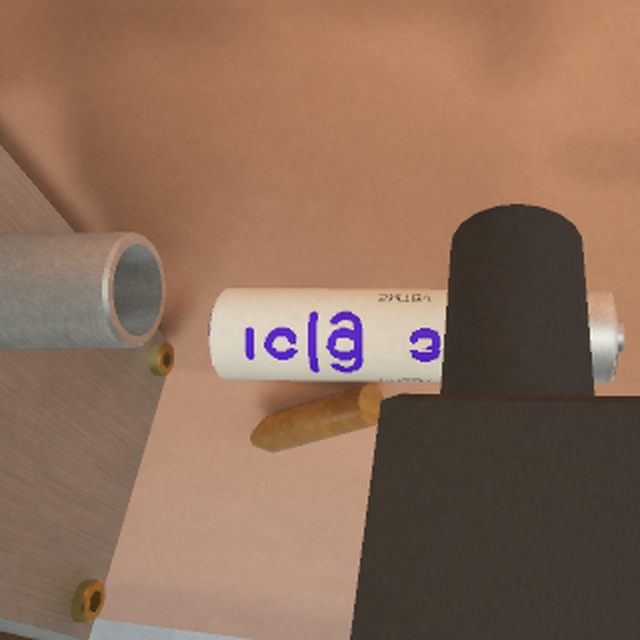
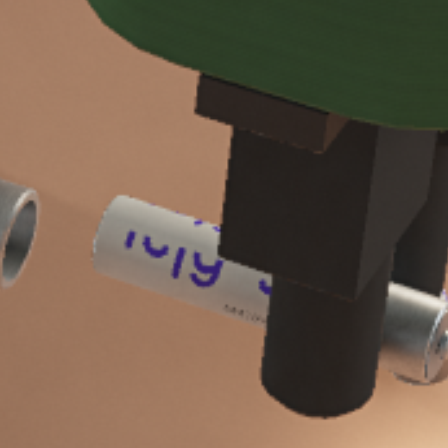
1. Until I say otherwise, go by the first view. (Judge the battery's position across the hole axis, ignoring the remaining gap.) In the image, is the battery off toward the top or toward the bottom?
Bottom
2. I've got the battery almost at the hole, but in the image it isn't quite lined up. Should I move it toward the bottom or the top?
top
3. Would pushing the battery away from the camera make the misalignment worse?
No
